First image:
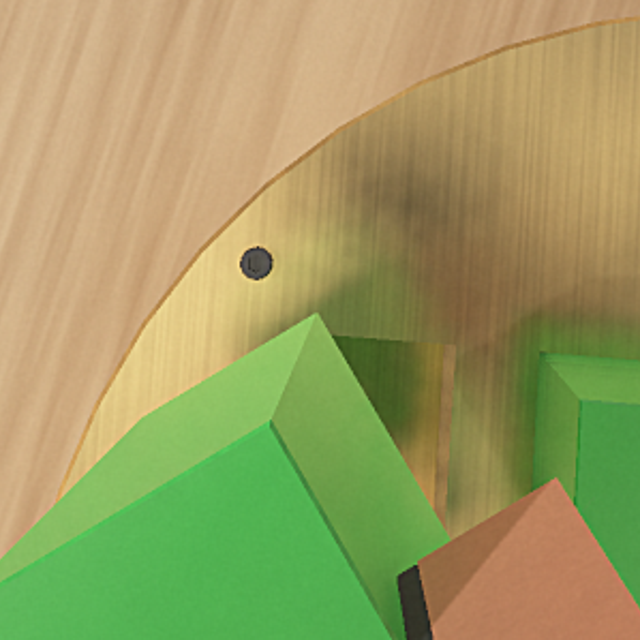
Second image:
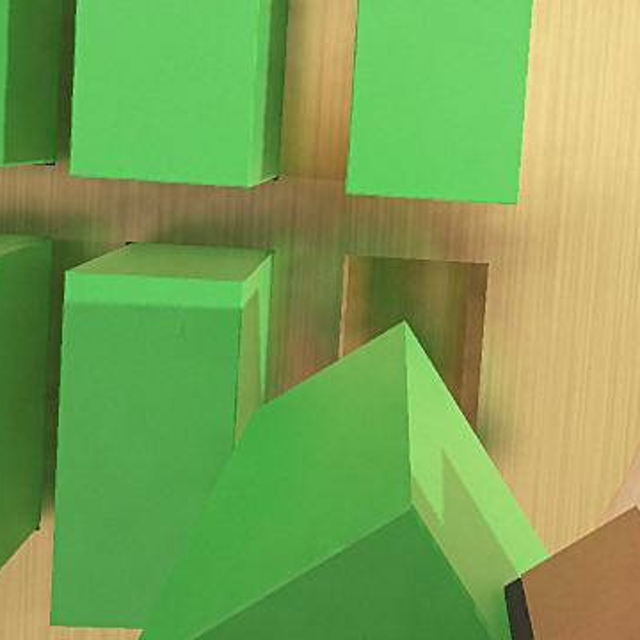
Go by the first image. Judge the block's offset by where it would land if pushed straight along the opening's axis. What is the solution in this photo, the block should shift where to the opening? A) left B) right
B

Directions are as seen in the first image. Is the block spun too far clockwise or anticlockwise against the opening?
anticlockwise

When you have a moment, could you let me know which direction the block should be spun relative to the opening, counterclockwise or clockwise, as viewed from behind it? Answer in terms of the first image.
Clockwise

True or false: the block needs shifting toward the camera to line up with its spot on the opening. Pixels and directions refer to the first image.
False

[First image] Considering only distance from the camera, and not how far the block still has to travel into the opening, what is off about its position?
It is too close to the camera
